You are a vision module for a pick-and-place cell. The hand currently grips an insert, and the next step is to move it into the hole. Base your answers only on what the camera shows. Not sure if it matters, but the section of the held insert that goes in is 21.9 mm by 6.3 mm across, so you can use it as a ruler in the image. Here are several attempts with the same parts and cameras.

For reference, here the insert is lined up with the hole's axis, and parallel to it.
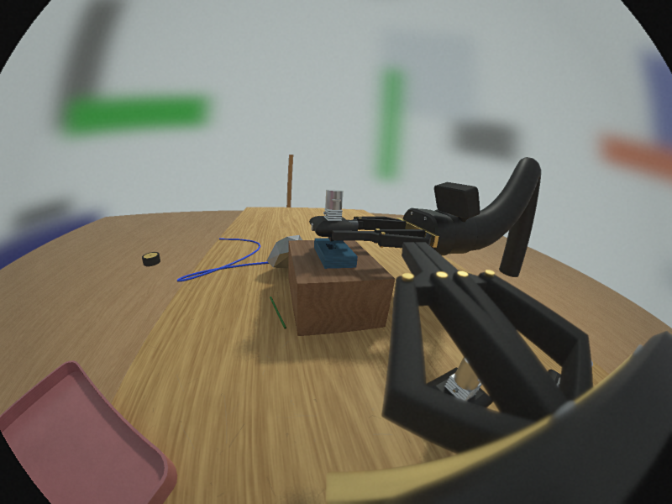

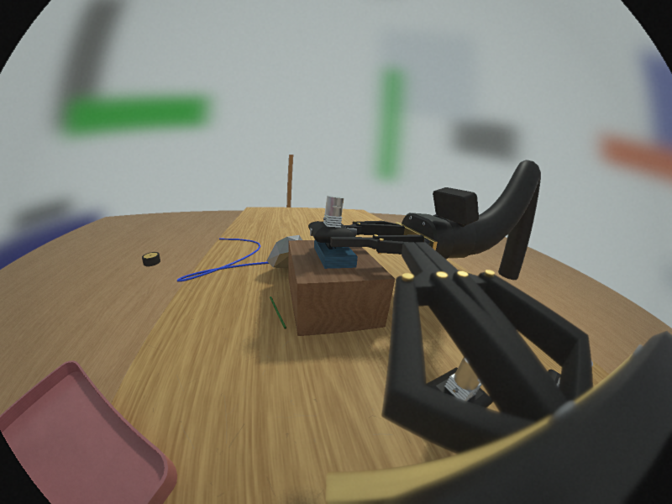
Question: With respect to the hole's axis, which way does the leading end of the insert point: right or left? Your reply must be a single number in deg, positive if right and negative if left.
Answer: -3
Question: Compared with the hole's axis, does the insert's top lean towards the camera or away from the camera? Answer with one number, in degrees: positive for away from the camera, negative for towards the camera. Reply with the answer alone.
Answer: 1
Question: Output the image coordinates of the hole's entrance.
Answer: [330, 246]
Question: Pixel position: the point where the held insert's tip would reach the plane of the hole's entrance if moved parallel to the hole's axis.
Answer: [329, 246]
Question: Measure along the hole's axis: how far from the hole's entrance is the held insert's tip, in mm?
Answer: 0.8 mm

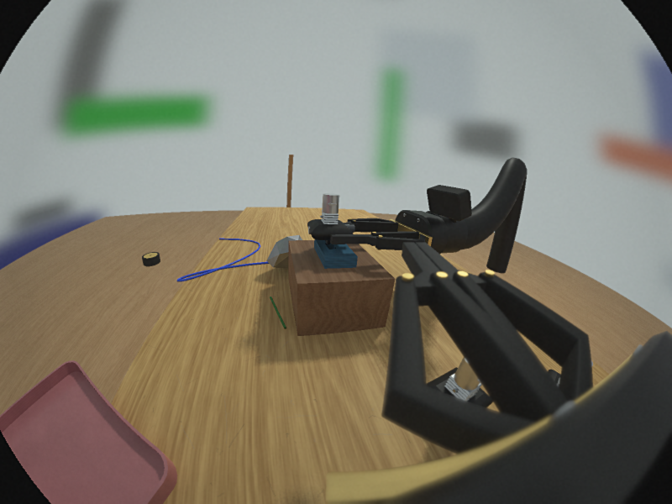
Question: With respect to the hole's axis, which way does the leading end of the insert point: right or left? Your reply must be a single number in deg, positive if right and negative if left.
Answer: 0
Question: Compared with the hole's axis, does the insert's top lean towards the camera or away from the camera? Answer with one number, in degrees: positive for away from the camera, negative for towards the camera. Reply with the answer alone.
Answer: 0
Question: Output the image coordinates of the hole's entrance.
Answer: [330, 246]
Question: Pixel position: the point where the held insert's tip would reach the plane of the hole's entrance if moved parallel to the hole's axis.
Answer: [327, 244]
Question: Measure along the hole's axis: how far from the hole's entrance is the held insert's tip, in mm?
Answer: 2.6 mm

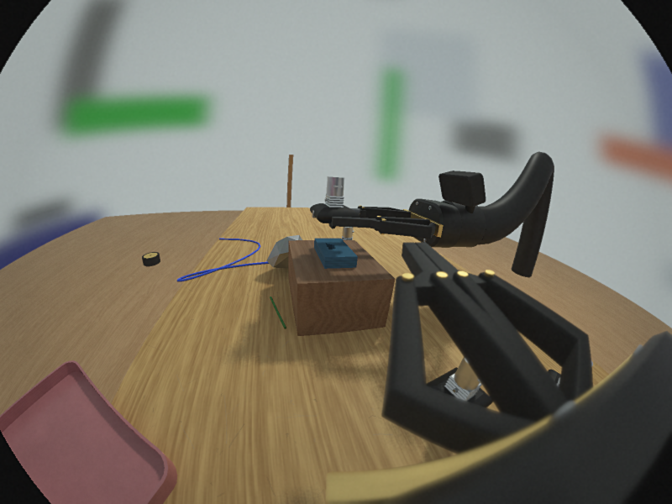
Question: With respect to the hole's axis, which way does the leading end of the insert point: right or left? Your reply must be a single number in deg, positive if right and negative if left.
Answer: 0
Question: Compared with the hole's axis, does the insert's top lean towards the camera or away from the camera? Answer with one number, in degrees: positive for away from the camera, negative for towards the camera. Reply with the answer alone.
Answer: 0
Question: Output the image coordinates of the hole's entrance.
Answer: [330, 246]
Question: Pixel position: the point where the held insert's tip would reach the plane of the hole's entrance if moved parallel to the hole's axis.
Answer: [330, 246]
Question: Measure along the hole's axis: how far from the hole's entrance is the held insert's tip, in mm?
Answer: 23.7 mm

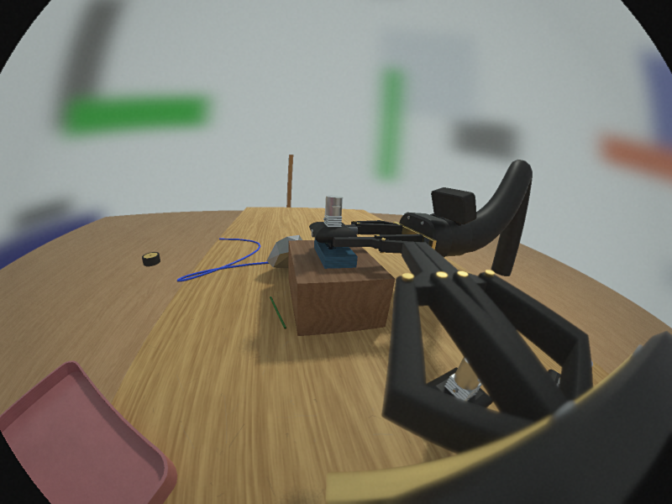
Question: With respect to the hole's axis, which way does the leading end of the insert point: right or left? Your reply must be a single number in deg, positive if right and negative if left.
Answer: 0
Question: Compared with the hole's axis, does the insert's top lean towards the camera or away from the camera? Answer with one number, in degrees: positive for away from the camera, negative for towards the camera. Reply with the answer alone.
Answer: 0
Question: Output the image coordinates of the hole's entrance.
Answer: [330, 246]
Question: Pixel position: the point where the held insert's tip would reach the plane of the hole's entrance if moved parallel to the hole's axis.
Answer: [330, 246]
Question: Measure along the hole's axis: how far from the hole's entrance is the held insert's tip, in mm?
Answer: 0.7 mm

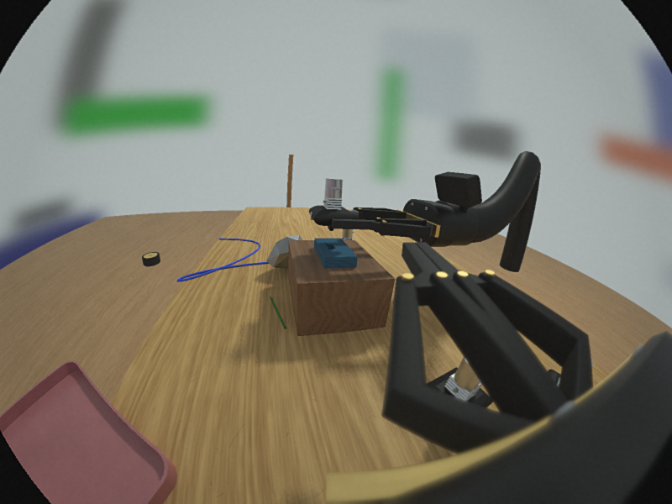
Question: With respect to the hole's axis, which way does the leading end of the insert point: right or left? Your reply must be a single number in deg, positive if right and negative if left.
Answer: 0
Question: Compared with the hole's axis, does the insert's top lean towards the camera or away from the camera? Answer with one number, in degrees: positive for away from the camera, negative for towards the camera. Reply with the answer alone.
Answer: 0
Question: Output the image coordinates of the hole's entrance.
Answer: [330, 246]
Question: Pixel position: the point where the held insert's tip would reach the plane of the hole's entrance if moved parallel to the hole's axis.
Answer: [329, 246]
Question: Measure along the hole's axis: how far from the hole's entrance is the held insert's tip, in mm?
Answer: 21.6 mm

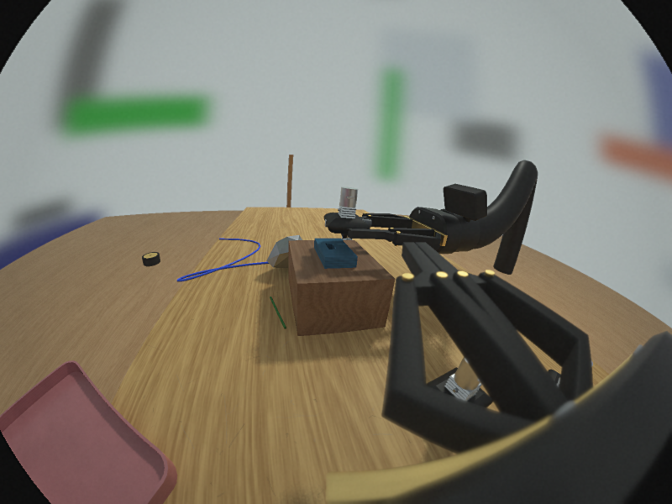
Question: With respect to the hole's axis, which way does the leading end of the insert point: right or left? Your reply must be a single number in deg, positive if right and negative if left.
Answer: -2
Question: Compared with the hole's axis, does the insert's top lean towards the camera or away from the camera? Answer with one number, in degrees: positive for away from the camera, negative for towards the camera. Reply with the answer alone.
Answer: -1
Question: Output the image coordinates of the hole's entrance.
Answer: [330, 246]
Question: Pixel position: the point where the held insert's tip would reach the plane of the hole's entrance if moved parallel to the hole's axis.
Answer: [343, 245]
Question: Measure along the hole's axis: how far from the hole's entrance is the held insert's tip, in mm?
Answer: 12.1 mm

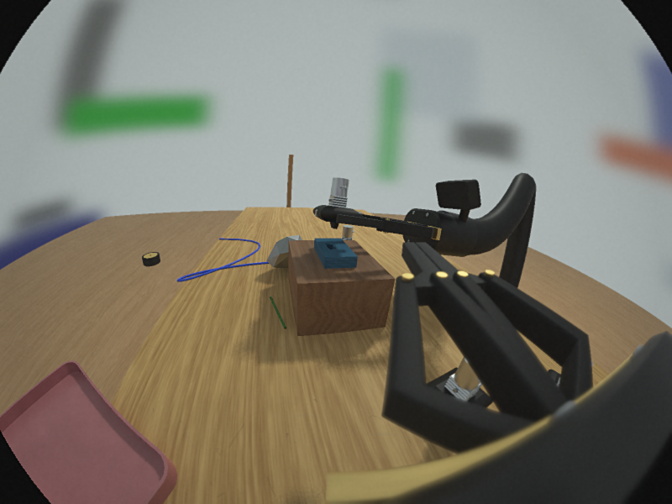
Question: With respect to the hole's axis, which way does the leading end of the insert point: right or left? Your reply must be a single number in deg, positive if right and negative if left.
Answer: -4
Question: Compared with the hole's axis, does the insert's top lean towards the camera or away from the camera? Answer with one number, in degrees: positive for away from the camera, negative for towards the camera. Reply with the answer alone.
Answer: 8
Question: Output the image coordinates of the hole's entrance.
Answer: [330, 246]
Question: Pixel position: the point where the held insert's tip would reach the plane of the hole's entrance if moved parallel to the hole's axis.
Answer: [332, 245]
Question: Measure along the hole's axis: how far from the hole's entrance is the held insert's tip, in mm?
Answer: 22.4 mm
